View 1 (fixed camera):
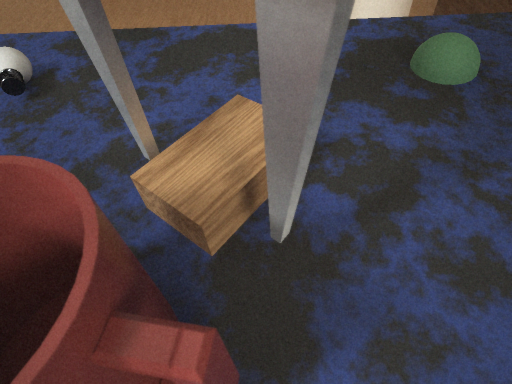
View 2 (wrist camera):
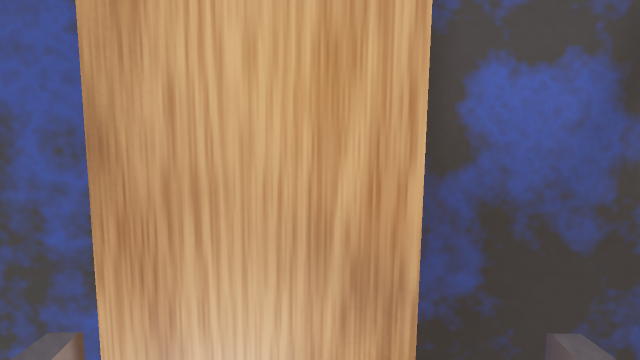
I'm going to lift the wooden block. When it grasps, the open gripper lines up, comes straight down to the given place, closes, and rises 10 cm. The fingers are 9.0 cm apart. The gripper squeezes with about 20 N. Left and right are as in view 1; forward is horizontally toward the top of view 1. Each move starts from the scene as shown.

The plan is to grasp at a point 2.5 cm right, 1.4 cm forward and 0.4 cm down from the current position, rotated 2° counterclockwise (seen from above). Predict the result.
A finger hits the wooden block on the way in.

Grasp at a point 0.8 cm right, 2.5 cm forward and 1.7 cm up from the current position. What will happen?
The fingers miss it, and close on air.

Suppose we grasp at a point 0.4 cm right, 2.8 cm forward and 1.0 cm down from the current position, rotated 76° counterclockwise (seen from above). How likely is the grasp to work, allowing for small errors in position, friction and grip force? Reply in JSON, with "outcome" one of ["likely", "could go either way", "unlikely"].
{"outcome": "unlikely"}

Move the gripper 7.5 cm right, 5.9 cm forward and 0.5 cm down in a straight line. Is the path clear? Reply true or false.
false

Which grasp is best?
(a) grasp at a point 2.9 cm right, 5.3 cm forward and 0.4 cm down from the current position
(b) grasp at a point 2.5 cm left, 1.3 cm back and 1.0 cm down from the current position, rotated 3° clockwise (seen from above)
(a)

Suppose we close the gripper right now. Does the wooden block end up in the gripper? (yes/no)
yes

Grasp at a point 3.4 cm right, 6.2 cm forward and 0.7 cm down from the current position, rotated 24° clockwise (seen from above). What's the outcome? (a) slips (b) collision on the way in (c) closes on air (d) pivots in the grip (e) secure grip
a

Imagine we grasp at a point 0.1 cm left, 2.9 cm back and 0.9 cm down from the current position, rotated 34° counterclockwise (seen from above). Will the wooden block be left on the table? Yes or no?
Yes

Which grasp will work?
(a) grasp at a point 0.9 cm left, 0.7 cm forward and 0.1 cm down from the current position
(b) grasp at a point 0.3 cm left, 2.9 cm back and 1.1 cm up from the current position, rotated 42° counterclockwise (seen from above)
(a)

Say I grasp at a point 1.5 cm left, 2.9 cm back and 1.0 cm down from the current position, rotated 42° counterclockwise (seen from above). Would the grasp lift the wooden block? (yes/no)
no
